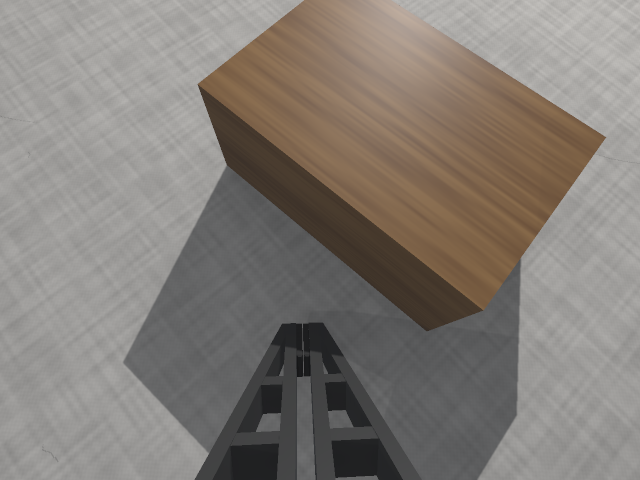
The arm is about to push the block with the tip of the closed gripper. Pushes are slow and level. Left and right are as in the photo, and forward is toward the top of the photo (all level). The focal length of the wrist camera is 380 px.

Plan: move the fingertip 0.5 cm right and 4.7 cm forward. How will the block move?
It slides, and turns clockwise by about 15° (seen from above).

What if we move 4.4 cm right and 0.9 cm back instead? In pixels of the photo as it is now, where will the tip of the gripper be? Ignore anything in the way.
(453, 365)

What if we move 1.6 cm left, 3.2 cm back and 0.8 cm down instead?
(243, 452)
